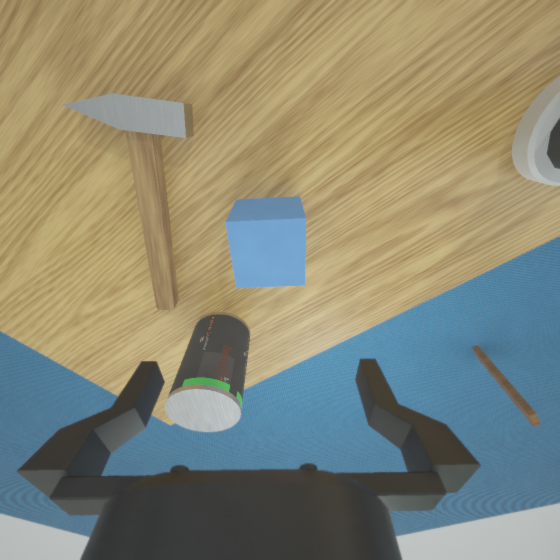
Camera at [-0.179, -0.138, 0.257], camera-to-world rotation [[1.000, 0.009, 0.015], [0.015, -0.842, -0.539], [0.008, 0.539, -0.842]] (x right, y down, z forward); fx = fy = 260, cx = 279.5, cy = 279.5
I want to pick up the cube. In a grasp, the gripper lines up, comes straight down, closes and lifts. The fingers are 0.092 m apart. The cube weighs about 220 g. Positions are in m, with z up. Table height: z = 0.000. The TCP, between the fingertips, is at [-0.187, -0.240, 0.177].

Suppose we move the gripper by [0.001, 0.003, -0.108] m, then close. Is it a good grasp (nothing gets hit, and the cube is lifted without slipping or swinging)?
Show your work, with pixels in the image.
Open fingertips: [211, 258] and [324, 257]
Their height above the table: 0.069 m
Way in: clear.
Between the pads: nothing. They close 0.006 m short of it.
Answer: No

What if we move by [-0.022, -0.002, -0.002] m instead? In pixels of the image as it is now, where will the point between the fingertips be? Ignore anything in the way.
[213, 369]

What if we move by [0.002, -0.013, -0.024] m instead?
[266, 351]

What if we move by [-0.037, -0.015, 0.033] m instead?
[159, 467]

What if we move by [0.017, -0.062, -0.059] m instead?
[288, 360]
